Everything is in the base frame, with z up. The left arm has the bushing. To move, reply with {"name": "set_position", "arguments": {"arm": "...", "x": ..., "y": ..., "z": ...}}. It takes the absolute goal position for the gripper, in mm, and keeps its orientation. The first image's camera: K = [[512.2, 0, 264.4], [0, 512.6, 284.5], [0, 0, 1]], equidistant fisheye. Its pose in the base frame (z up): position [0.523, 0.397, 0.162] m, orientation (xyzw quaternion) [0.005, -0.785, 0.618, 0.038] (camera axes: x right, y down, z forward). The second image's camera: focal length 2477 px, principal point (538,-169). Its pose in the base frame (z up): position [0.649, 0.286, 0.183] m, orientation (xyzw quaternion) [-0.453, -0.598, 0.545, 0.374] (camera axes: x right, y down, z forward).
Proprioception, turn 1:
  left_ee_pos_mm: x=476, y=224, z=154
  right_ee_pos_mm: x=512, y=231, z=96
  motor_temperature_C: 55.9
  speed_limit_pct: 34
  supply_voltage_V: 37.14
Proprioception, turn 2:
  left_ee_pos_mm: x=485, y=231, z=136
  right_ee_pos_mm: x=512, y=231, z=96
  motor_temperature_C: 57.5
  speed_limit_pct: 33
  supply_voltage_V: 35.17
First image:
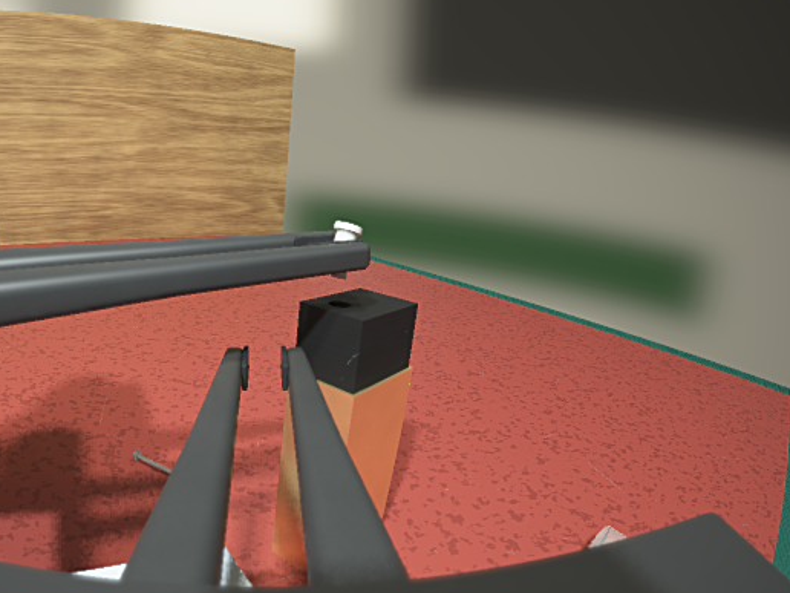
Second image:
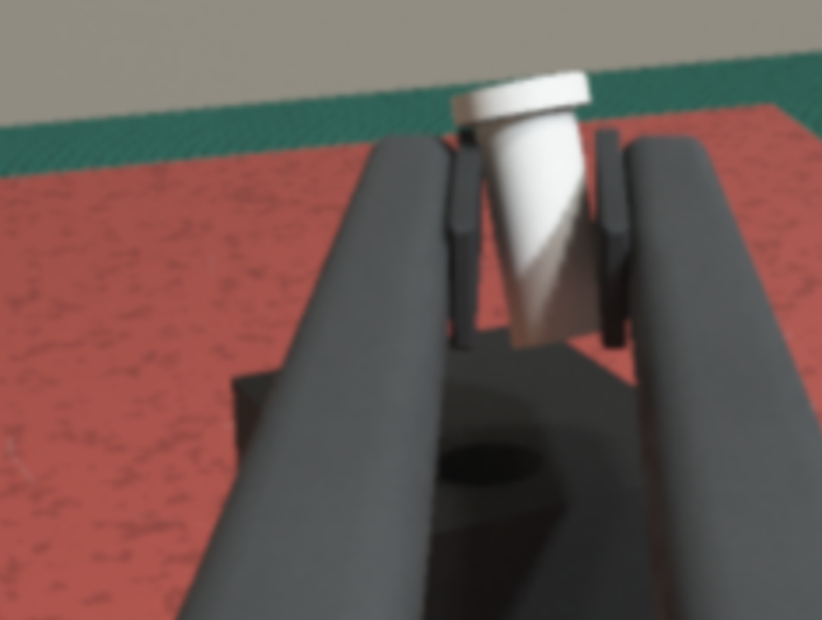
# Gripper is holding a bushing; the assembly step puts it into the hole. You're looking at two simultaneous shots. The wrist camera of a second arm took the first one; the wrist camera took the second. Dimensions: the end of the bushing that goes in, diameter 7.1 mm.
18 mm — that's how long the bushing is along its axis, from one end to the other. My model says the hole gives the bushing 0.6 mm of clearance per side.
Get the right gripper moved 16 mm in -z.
{"name": "set_position", "arguments": {"arm": "right", "x": 512, "y": 231, "z": 80}}
